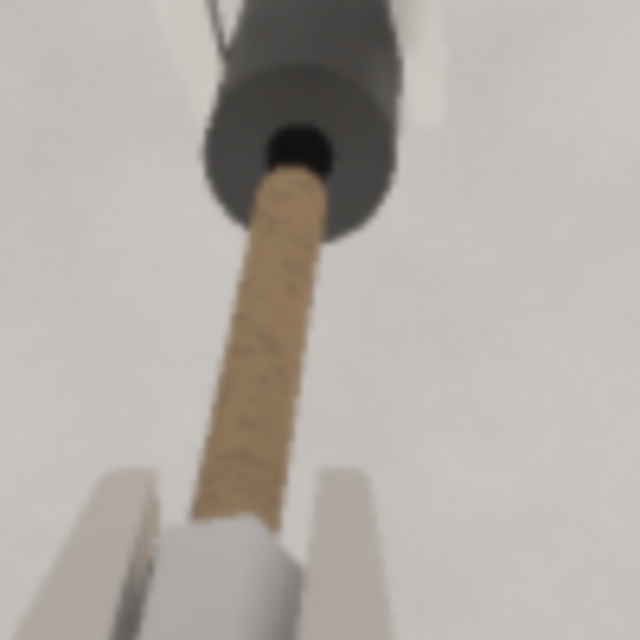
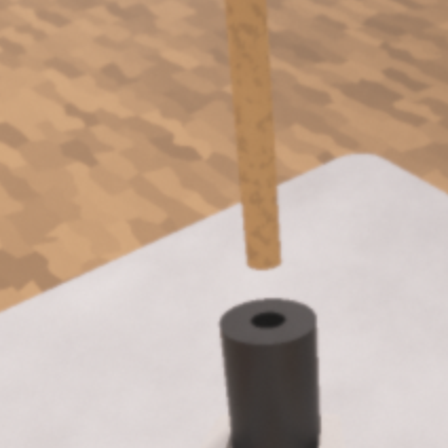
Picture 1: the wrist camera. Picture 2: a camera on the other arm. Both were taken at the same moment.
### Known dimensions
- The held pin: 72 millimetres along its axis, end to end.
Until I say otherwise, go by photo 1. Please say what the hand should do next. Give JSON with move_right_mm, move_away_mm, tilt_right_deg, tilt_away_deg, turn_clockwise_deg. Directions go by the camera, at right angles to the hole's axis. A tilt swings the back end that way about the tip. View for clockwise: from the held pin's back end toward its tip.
{"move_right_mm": 0.0, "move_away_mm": 0.0, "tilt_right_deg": 0, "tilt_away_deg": 0, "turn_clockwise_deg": 0}
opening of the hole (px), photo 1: [299, 157]
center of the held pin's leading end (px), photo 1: [291, 201]
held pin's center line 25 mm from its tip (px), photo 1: [264, 354]
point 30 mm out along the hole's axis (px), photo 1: [268, 329]
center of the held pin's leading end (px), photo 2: [264, 262]
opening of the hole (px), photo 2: [268, 320]
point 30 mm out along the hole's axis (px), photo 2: [252, 97]
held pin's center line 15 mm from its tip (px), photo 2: [256, 150]
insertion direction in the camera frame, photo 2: [0.02, 0.84, 0.55]
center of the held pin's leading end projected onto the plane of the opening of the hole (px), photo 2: [268, 320]
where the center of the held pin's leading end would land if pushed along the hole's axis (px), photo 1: [299, 157]
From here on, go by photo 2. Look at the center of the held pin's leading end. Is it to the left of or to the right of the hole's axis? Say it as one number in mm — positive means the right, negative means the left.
0
